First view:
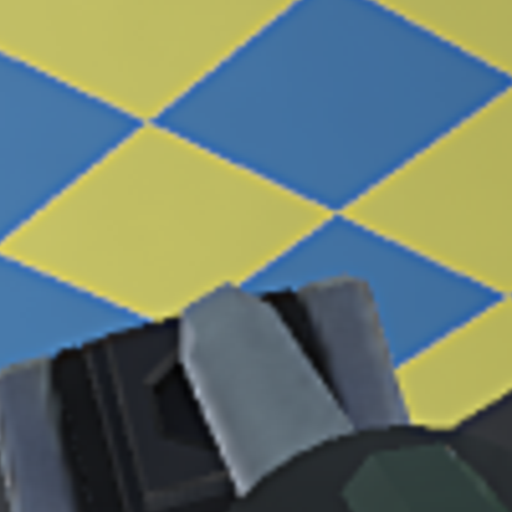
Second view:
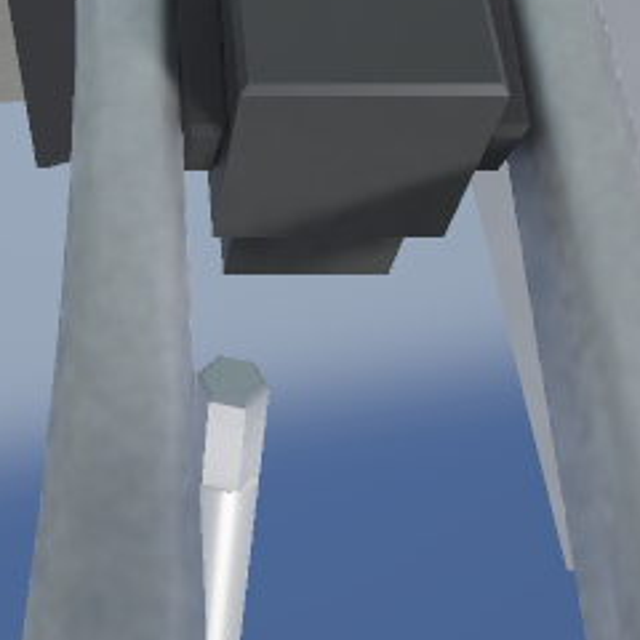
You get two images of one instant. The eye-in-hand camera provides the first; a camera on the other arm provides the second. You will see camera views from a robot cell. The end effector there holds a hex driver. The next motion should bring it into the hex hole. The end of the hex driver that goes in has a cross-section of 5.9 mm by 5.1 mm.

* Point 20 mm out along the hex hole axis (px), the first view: (195, 339)
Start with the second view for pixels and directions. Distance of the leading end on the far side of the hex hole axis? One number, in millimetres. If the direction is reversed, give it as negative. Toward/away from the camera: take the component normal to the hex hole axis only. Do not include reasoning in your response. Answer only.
-1.9
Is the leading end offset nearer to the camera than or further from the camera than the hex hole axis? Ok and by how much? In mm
Nearer, 1.9 mm
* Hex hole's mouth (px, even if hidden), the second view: (295, 197)
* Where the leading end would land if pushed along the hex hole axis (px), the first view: (225, 411)
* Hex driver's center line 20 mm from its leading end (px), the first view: (264, 402)
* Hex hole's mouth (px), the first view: (198, 396)
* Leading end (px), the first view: (225, 332)
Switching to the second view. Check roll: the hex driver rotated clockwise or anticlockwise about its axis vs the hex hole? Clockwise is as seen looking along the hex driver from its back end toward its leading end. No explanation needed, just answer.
Clockwise
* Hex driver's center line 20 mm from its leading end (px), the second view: (217, 542)
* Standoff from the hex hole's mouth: 27.4 mm
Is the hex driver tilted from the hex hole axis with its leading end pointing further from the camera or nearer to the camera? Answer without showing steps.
Further
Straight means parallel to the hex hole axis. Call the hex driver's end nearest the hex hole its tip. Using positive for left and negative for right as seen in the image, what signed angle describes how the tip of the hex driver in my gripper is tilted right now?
6.6°
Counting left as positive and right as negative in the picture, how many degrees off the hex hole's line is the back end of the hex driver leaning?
-6.6°
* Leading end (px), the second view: (232, 378)
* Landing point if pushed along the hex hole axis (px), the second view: (275, 217)
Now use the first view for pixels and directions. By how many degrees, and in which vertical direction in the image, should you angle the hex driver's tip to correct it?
21.0° down
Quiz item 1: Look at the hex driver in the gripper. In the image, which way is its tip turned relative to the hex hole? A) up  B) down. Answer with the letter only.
A
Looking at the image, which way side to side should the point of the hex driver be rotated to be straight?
Right
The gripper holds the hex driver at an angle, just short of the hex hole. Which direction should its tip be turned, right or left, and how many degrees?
Right, 5.5 degrees
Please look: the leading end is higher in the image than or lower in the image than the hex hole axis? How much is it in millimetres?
Lower, 1.1 mm
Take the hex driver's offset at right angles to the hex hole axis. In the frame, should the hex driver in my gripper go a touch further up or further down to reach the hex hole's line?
up
